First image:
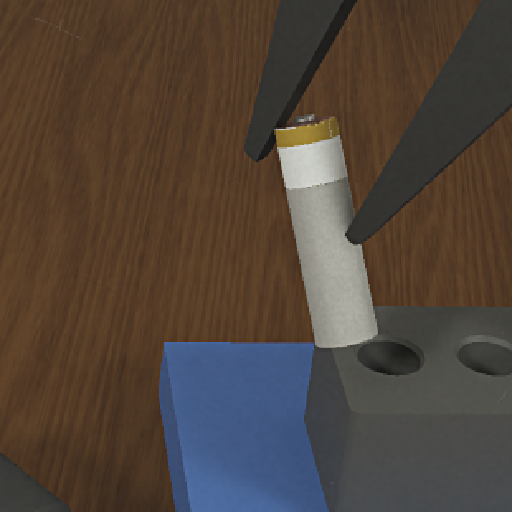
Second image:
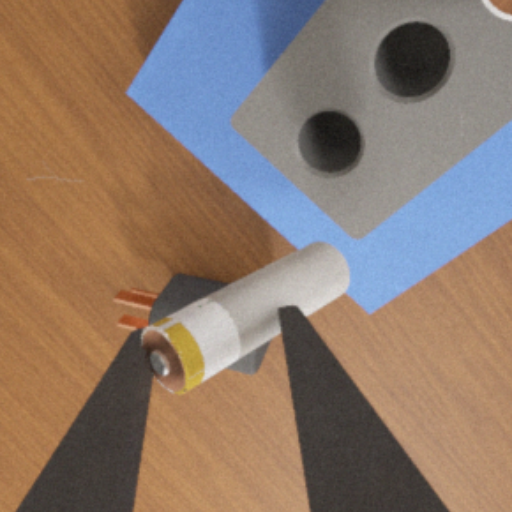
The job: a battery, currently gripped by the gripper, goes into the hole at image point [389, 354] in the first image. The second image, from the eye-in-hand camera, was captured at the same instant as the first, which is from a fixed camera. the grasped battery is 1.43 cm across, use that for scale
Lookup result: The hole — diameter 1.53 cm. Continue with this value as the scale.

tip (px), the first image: (347, 340)
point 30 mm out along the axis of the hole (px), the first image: (406, 243)
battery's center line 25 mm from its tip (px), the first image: (326, 230)
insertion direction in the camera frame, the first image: [-0.13, 0.95, 0.30]
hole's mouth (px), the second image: (328, 144)
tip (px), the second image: (326, 268)
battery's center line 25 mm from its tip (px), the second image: (254, 309)
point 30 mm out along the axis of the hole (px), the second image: (298, 197)
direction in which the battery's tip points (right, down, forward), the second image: [0.73, -0.37, 0.57]
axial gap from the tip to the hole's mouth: 1.61 cm
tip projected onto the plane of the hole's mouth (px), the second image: (338, 236)
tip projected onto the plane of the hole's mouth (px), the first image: (338, 401)
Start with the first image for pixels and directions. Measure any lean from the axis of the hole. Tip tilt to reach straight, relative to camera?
18.4° away from the camera.
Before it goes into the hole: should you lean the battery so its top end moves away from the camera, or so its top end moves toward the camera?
toward
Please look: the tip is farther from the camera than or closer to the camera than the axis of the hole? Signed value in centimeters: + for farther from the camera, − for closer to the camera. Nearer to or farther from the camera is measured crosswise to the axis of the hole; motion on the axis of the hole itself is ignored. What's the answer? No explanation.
-2.29
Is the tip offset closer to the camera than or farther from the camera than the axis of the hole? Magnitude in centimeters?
2.29 cm closer
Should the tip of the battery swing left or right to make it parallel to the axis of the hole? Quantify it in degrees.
19.8° left
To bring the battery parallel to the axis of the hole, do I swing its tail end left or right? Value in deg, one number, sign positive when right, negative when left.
19.8
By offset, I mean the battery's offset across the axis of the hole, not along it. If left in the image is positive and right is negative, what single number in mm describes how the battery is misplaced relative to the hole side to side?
+10.2 mm
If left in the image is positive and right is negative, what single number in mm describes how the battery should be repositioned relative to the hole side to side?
-10.2 mm
